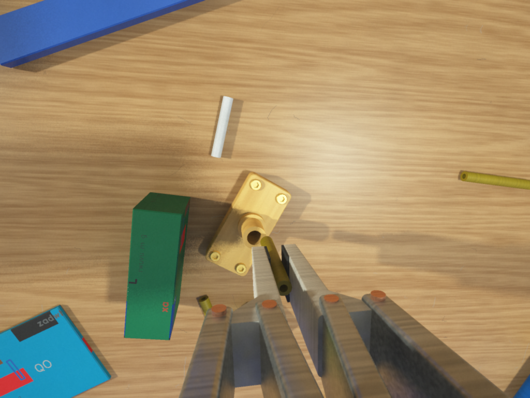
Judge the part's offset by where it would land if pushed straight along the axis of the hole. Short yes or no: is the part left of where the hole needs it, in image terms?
No

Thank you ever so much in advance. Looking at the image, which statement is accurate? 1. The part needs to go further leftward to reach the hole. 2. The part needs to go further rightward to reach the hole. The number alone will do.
1

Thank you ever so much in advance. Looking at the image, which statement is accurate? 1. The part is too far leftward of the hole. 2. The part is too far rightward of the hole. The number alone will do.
2

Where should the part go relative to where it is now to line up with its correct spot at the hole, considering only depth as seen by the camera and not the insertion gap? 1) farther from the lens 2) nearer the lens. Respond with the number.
2
